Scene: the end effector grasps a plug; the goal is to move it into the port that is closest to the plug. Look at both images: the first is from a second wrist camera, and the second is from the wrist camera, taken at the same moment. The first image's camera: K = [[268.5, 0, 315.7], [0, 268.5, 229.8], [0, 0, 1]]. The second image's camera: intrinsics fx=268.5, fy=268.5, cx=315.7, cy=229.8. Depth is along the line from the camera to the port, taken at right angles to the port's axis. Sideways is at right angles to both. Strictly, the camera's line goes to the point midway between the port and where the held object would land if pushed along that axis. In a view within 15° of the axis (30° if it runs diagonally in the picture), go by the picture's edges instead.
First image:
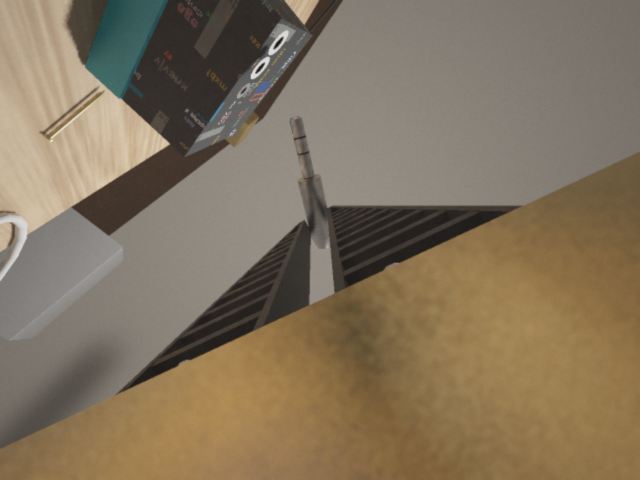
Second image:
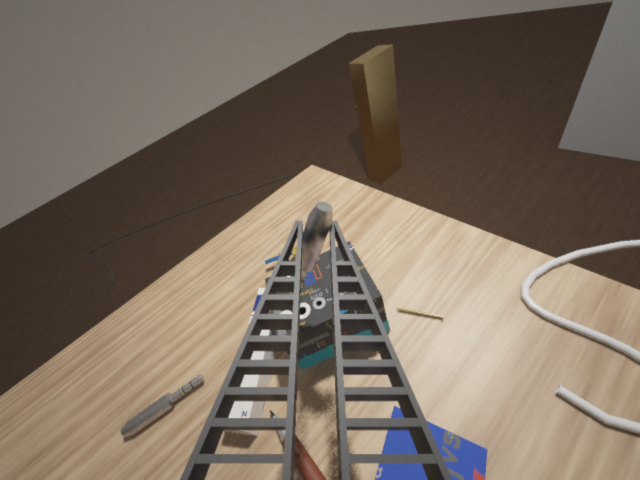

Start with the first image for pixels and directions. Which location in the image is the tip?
(295, 116)
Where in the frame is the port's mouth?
(260, 68)
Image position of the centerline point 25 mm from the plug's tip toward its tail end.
(306, 168)
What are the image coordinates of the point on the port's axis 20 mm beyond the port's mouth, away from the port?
(291, 102)
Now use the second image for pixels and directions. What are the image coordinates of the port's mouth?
(302, 310)
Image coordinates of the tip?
(293, 294)
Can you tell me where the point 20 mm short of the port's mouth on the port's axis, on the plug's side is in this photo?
(292, 296)
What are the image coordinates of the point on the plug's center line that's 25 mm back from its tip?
(302, 269)
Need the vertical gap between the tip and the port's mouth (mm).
25.9
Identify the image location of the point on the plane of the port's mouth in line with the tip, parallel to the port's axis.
(306, 313)
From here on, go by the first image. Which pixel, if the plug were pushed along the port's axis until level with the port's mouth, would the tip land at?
(254, 71)
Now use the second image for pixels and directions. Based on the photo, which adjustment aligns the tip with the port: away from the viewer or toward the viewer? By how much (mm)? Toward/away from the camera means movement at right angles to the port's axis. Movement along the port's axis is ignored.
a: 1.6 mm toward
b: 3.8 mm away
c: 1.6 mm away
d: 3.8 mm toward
b
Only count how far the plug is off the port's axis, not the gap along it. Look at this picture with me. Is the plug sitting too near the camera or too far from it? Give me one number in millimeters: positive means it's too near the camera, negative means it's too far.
+3.8 mm
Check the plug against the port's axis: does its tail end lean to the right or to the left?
right
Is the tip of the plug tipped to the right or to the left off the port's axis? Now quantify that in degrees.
29.6 deg left
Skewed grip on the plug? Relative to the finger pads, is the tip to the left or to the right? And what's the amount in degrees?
15.1 deg left
